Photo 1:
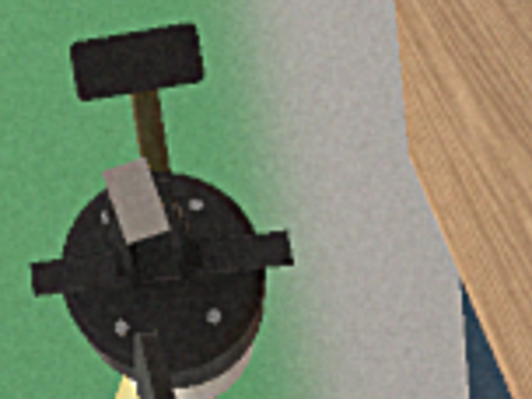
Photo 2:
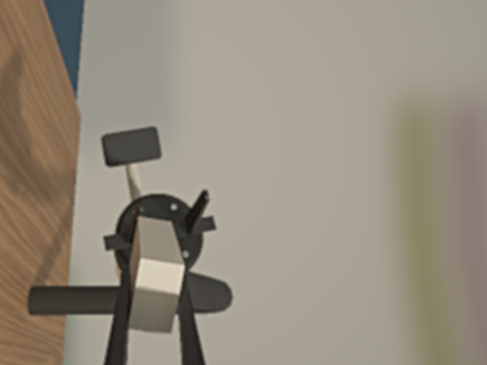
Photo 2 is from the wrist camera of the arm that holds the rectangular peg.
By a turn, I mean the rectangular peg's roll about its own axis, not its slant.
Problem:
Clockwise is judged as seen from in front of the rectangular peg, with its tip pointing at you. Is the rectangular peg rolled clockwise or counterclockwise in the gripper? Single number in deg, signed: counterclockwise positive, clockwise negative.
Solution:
11
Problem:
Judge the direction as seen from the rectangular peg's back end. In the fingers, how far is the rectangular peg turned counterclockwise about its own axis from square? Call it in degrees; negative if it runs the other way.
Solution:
-11
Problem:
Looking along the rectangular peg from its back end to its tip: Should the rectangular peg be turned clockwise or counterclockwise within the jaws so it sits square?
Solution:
counterclockwise
